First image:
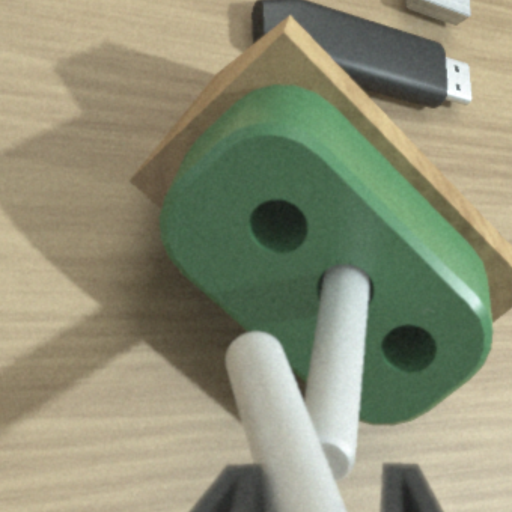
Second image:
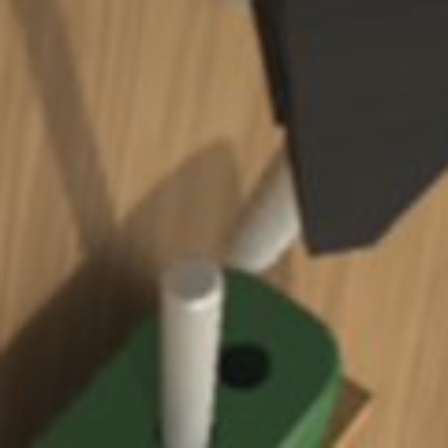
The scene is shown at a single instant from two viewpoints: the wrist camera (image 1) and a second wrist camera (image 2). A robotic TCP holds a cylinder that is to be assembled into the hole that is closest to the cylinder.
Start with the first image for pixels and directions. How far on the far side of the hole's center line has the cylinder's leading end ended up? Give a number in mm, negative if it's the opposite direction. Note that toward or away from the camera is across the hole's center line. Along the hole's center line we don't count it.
1.0

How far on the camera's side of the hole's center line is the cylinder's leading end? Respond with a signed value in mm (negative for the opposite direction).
-1.0

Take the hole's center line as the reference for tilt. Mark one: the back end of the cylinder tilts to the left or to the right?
right

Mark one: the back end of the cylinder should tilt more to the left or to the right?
left

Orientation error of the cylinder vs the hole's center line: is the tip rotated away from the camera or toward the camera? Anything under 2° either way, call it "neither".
Away

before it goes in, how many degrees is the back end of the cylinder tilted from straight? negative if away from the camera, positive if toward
+10.1°
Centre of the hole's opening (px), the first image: (278, 226)
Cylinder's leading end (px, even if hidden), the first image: (254, 356)
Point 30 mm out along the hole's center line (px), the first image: (251, 334)
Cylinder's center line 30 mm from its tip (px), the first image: (298, 487)
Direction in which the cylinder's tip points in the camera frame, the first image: [-0.28, -0.40, 0.88]
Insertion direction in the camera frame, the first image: [-0.02, -0.51, 0.86]
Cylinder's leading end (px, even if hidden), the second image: (250, 244)
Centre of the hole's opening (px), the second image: (242, 364)
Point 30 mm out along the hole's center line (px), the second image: (257, 251)
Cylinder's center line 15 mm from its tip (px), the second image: (282, 199)
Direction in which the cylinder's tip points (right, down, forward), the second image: [-0.22, 0.14, 0.96]
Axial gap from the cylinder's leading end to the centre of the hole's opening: 32.9 mm
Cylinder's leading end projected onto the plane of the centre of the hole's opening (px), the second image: (234, 369)
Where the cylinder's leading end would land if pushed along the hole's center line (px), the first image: (283, 234)

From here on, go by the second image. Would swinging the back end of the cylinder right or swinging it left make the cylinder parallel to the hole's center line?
Left

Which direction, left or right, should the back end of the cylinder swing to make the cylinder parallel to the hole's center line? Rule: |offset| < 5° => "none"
Left

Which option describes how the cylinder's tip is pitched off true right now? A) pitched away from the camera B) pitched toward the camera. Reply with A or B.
A
